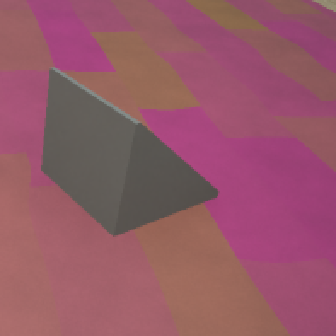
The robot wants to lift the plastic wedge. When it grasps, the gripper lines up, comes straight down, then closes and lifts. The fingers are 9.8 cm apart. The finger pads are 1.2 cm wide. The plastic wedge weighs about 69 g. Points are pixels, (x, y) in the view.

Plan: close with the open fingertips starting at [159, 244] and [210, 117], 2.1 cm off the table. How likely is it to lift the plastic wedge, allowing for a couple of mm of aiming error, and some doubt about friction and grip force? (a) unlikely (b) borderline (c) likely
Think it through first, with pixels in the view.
Way in: clear.
The fingers overlap it by 0.8 cm from their tips.
They meet a corner or a slope.
That's too steep for friction to hold.
Answer: a
